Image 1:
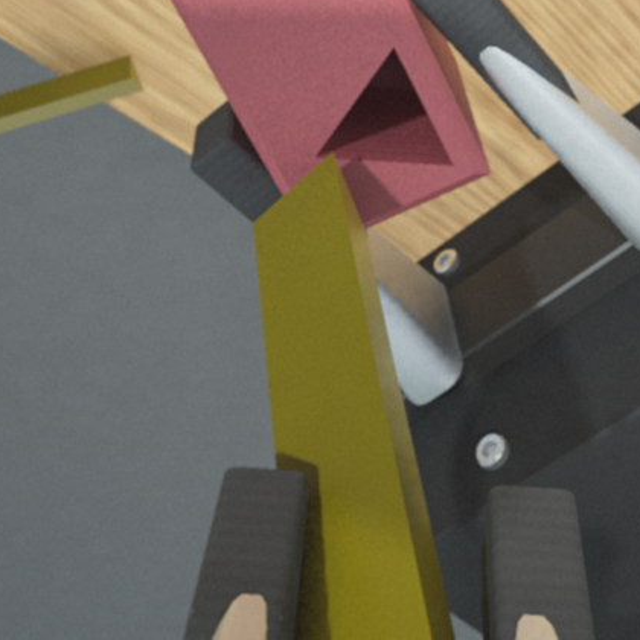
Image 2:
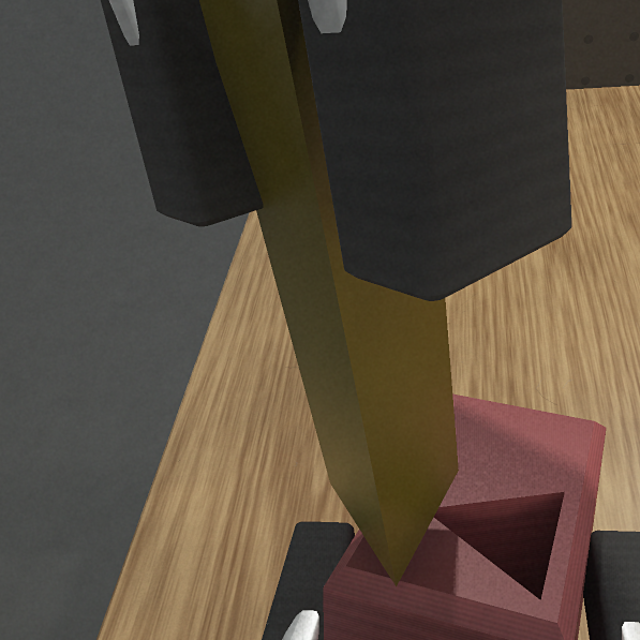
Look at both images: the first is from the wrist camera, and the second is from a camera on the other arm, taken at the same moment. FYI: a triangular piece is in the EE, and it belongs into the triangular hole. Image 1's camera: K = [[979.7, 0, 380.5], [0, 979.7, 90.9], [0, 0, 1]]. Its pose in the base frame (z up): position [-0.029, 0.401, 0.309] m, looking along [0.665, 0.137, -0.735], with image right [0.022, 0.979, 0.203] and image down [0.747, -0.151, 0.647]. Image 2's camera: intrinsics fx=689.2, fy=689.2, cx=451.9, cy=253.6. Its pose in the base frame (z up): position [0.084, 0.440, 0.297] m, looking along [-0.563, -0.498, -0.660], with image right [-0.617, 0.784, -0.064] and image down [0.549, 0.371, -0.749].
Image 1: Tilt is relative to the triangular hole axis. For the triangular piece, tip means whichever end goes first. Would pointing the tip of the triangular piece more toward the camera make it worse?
Yes
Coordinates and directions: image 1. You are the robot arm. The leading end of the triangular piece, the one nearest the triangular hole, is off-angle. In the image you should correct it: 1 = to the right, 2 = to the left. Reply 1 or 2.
1
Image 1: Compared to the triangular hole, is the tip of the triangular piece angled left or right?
Left.
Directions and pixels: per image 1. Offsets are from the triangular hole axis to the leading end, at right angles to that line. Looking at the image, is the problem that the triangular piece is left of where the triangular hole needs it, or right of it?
It's left of it.
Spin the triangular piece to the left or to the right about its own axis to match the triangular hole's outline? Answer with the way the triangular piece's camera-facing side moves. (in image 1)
left
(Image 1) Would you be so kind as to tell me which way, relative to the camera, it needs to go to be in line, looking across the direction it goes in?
Toward the camera
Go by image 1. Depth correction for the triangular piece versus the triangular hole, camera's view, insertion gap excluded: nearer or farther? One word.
nearer
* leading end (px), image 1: (317, 203)
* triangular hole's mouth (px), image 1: (387, 124)
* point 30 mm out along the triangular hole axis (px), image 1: (397, 244)
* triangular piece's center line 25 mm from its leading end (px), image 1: (346, 371)
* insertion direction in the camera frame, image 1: [-0.02, -0.34, 0.94]
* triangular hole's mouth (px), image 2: (509, 529)
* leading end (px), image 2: (395, 510)
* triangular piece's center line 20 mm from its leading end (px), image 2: (372, 385)
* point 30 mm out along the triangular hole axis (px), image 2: (531, 276)
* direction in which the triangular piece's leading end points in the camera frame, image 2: [0.05, 0.79, 0.61]
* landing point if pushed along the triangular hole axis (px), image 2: (394, 531)
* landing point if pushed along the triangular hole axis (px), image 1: (318, 193)
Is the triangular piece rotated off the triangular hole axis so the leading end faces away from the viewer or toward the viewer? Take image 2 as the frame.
away
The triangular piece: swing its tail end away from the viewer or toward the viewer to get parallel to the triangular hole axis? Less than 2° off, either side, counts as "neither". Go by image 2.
away
